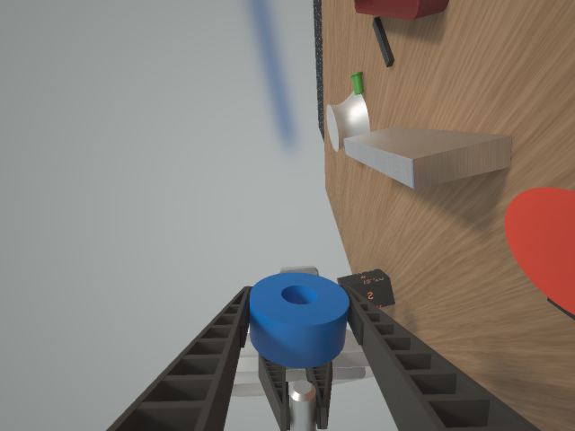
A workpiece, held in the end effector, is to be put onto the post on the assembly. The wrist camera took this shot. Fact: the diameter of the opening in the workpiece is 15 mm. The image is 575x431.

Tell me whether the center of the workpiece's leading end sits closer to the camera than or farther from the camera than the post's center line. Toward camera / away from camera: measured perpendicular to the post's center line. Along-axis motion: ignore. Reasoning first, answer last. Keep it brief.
Leading end at (297, 331), post at (302, 386)
Gap along the axis ≈ 28.2 mm
Pushed straight on, it lands at (298, 389)
Its miss has a component of 2.6 px closer to the camera
Scale that way ≈ 1.75 px/mm
Offset = 2.6 / 1.75 = 1.5 mm
Answer: Closer

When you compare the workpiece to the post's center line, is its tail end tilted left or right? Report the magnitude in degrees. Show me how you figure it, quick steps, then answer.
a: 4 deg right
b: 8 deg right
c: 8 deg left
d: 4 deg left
Leading end at (297, 331)
10 mm back along its center line: (298, 311)
If it were straight, that would be at (296, 310)
The difference has a component of 1.7 px right
At about 2.36 px/mm, that's 1.7 / 2.36 = 0.7 mm
Its tail end leans asin(0.7 / 10) = 4° that way, so its leading end points left
Answer: a

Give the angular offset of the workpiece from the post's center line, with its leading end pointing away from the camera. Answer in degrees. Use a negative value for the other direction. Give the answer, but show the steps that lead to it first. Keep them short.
If it were straight, the workpiece would be seen about 58° from end-on
It's seen about 53° from end-on
Its tail end leans 58 - 53 = 5° closer to the camera, so its leading end points farther from the camera
Answer: 5

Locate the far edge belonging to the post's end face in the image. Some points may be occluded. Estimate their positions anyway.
(302, 380)
